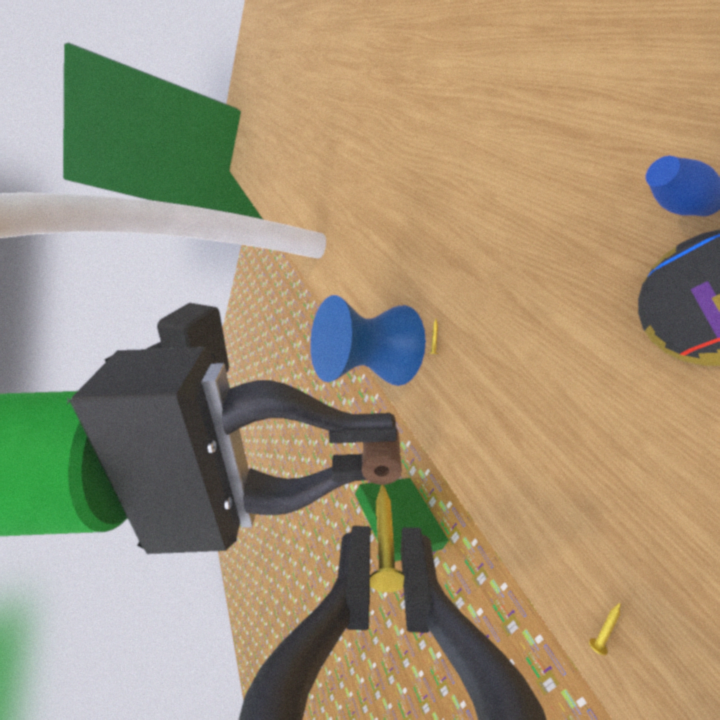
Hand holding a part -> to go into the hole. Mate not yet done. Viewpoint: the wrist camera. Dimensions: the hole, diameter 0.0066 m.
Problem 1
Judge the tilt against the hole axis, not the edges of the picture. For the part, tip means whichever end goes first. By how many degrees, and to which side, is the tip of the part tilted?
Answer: 2° to the left

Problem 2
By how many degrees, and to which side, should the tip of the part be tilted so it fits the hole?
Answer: 2° to the right

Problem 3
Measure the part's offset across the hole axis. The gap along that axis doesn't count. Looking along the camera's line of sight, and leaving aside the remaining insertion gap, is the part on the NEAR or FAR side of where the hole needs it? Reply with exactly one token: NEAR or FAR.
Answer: NEAR

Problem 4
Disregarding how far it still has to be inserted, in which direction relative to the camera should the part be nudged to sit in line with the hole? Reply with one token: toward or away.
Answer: away

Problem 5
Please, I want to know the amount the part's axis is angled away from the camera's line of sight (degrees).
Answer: 49 deg

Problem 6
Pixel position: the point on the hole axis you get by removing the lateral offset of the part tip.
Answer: (382, 492)

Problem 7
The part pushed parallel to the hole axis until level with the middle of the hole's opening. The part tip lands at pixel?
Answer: (381, 464)

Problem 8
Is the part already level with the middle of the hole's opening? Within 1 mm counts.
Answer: No

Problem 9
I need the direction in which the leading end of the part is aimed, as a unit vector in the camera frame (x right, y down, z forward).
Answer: [0.00, -0.52, 0.85]

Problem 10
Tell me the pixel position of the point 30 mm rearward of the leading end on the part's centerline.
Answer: (386, 556)

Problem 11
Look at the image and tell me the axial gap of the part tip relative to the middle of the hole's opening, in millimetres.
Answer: 11.3 mm

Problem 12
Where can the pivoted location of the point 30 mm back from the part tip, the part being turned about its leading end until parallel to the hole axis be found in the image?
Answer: (383, 555)

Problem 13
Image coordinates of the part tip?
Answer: (382, 485)
